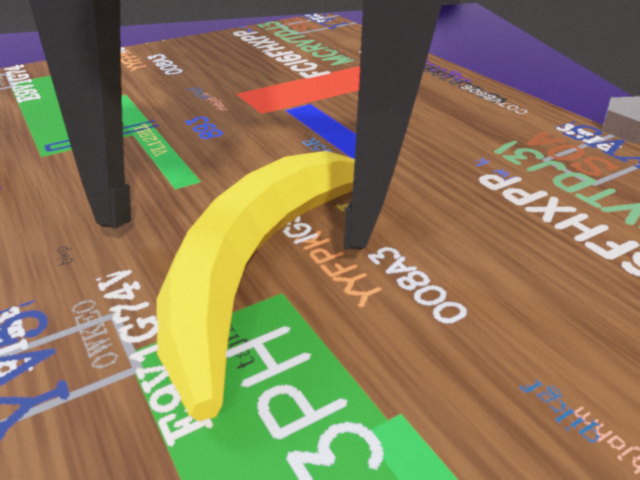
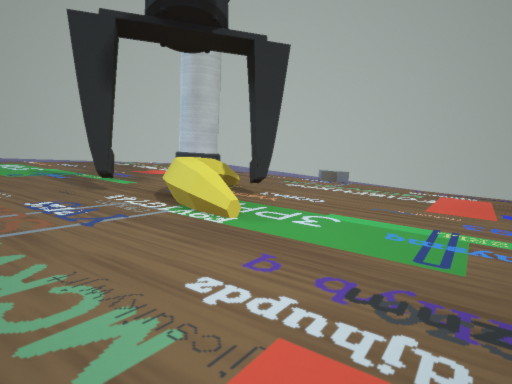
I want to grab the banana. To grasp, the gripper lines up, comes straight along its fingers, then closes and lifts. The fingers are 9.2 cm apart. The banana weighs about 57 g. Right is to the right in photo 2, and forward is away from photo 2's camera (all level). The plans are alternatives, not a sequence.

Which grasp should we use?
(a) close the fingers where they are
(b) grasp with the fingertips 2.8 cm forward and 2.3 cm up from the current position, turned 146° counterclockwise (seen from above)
(a)

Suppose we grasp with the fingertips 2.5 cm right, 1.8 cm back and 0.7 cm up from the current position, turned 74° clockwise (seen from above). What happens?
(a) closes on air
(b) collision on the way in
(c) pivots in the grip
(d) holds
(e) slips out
b

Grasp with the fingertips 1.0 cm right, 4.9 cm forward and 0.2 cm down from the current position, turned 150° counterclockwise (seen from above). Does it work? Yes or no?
Yes

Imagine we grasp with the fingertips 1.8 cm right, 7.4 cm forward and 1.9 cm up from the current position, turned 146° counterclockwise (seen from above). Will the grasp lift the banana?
No

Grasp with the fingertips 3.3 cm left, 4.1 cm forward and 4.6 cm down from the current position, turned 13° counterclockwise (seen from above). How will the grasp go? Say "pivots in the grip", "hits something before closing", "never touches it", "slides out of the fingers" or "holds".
hits something before closing

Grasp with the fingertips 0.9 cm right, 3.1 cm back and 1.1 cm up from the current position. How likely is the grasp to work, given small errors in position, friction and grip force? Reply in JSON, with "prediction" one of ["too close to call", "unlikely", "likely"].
{"prediction": "too close to call"}
